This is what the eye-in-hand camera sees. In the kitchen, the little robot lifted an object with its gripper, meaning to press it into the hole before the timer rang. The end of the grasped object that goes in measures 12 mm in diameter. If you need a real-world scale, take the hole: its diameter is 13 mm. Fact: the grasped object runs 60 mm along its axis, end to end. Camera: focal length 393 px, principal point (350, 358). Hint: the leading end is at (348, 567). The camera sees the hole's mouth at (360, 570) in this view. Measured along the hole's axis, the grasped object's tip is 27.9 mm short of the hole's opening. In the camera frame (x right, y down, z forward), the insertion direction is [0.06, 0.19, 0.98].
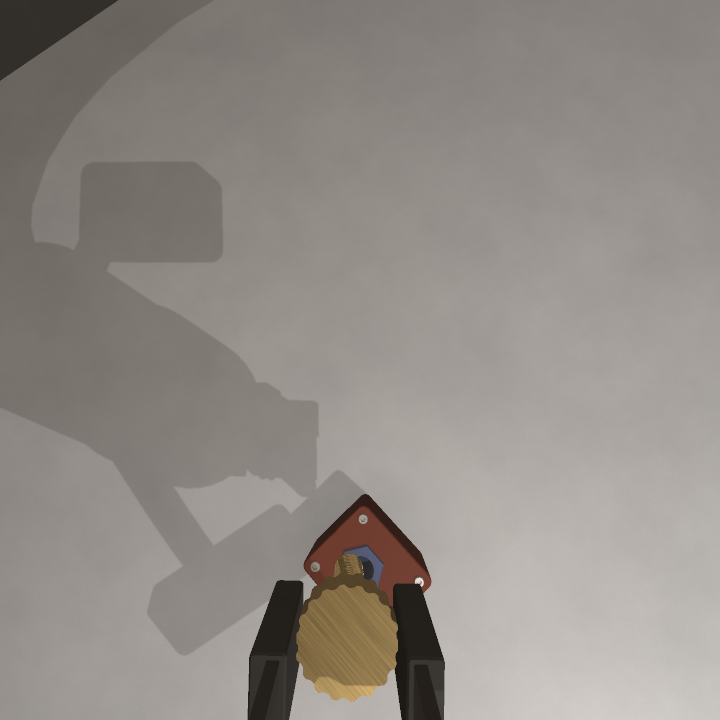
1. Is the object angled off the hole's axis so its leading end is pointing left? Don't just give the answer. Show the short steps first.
Leading end at (348, 567)
50 mm back along its center line: (347, 624)
If it were straight, that would be at (337, 623)
The difference has a component of 10.1 px right
At about 3.37 px/mm, that's 10.1 / 3.37 = 3.0 mm
Its back end leans asin(3.0 / 50) = 3° that way, so its leading end points left
Answer: Yes
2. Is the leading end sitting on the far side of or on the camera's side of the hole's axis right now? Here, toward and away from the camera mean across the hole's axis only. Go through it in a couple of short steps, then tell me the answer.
Leading end at (348, 567), hole at (360, 570)
Gap along the axis ≈ 27.9 mm
Pushed straight in, it lands at (352, 548)
Its miss has a component of 19.9 px towards the camera
Scale that way ≈ 2.19 px/mm
Offset = 19.9 / 2.19 = 9.1 mm
Answer: Camera's side
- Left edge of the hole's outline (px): (347, 567)
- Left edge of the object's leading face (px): (335, 565)
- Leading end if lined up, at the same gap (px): (358, 593)
